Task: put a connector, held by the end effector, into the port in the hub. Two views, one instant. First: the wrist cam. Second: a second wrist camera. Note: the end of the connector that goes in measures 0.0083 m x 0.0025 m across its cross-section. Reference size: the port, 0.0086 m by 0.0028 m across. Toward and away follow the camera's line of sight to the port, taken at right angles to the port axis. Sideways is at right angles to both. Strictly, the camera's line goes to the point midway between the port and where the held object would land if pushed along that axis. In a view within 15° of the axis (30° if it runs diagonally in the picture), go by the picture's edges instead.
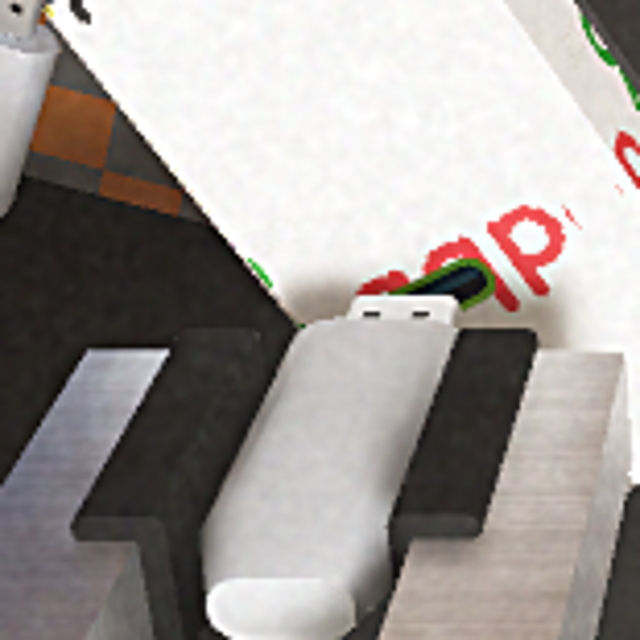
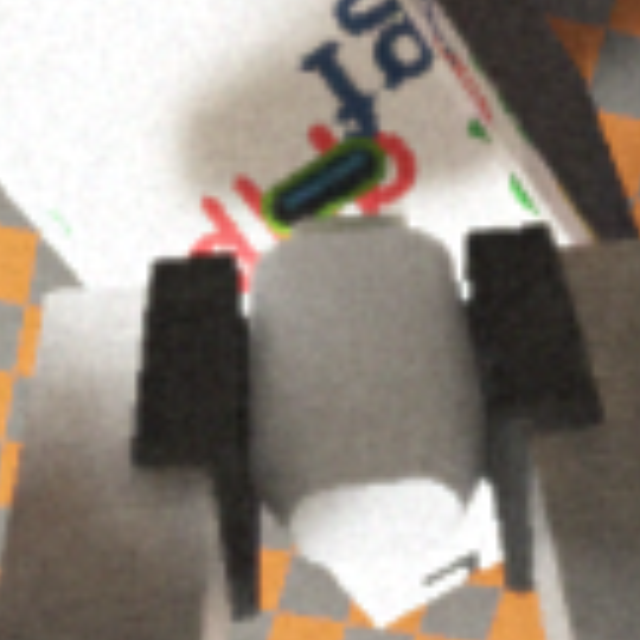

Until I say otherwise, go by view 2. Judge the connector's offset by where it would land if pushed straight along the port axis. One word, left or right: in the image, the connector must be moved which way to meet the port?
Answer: left

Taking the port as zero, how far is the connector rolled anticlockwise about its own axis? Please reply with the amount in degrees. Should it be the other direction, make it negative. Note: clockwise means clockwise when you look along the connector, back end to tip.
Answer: -29

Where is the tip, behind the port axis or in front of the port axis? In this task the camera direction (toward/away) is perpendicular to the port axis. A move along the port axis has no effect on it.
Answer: Behind

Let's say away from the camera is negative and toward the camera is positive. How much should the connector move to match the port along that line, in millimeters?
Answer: +1.5 mm

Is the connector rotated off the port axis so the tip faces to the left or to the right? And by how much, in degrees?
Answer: 0 degrees
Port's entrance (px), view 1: (438, 296)
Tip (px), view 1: (406, 306)
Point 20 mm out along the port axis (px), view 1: (378, 448)
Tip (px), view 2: (349, 229)
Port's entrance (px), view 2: (324, 186)
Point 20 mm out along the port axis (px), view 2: (334, 328)
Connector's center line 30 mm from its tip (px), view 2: (371, 472)
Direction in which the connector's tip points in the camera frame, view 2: [-0.07, -0.54, 0.84]
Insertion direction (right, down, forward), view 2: [-0.07, -0.54, 0.84]
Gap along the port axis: 3.9 mm
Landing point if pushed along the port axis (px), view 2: (347, 204)
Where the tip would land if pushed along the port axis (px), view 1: (417, 279)
